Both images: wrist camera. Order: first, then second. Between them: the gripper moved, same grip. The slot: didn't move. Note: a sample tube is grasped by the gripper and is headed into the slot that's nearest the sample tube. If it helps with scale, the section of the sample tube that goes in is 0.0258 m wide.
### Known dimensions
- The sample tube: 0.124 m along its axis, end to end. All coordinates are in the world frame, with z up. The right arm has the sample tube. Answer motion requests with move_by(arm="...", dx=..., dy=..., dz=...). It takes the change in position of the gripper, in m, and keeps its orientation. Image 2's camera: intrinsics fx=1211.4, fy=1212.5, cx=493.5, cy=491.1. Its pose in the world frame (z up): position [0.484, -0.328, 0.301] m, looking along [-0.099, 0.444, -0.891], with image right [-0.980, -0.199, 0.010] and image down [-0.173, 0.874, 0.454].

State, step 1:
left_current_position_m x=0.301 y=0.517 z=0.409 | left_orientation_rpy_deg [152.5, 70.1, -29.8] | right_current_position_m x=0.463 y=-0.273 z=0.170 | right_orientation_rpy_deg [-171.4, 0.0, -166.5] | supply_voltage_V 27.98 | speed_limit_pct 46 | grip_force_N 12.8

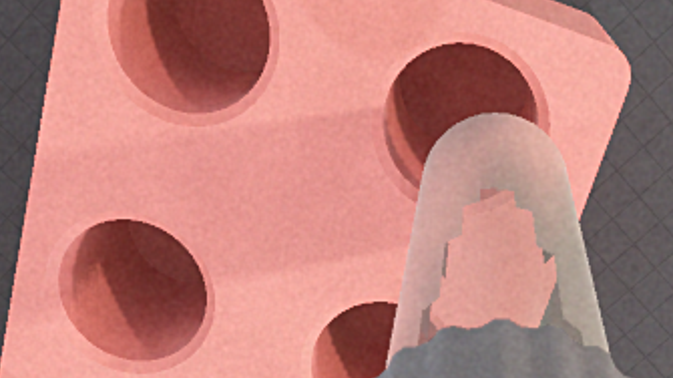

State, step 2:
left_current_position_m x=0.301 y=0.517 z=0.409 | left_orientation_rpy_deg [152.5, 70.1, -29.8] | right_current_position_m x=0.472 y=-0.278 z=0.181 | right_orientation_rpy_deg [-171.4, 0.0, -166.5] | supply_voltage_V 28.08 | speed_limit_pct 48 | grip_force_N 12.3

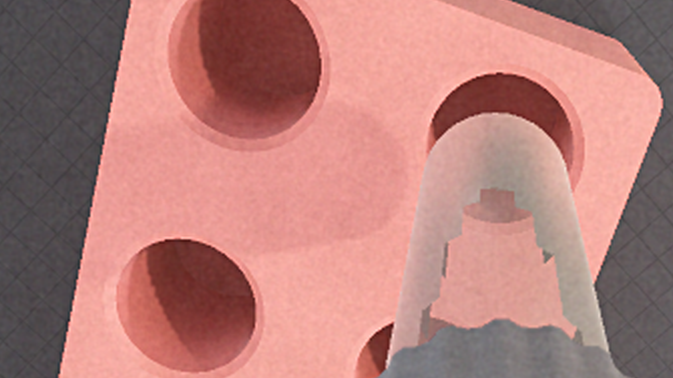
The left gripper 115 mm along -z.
move_by(arm="left", dx=0.000, dy=0.000, dz=-0.115)
